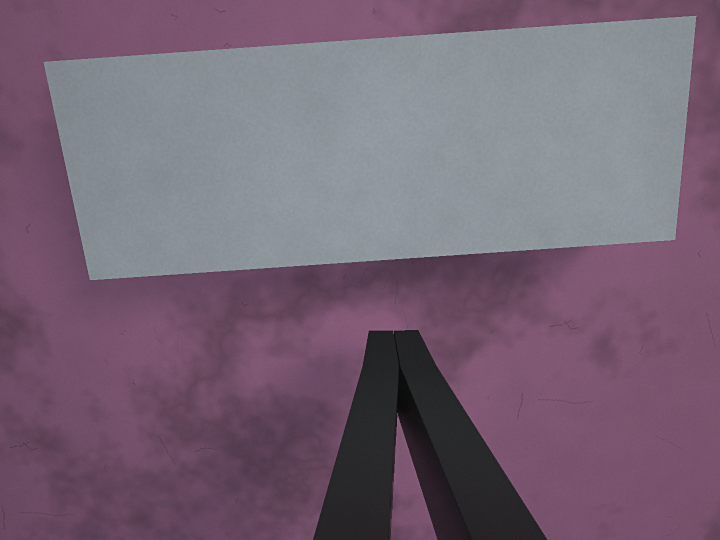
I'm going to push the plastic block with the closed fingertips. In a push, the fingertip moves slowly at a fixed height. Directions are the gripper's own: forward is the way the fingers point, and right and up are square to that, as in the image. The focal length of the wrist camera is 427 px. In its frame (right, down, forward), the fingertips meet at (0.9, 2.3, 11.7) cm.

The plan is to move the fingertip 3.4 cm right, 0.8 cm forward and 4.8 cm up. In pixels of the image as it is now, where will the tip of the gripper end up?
(531, 172)

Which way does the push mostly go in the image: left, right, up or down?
up

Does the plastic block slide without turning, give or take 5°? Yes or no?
No
